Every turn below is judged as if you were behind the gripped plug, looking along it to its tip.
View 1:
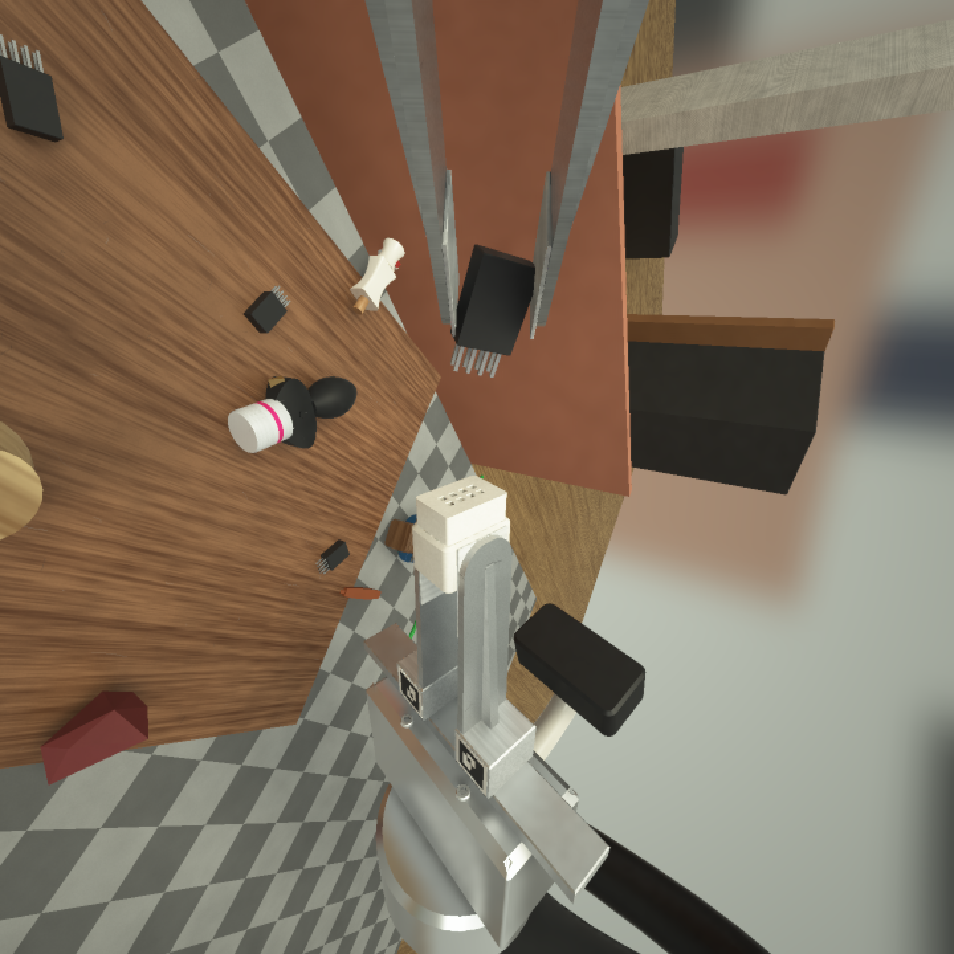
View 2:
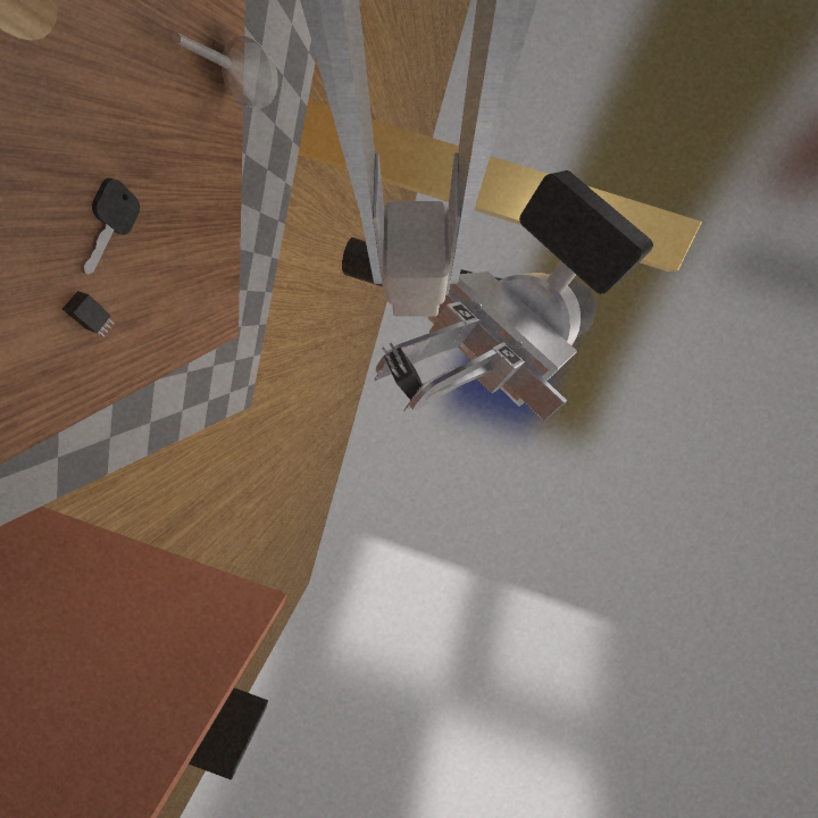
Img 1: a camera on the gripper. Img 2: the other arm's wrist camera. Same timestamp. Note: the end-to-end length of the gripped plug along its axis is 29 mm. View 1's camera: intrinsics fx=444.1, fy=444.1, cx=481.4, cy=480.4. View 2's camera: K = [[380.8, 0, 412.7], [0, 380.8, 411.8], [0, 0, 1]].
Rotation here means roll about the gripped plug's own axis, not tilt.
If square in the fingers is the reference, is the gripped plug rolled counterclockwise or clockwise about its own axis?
counterclockwise
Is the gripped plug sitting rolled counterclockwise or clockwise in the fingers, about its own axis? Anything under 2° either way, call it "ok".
counterclockwise
